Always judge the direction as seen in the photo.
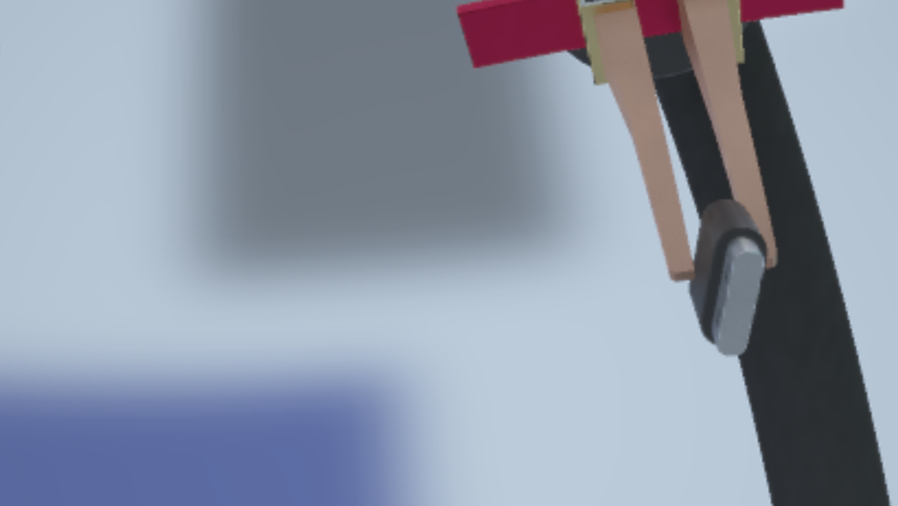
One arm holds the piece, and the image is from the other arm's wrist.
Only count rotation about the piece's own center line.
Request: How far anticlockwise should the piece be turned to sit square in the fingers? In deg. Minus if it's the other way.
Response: 18
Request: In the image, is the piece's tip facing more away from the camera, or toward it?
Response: toward
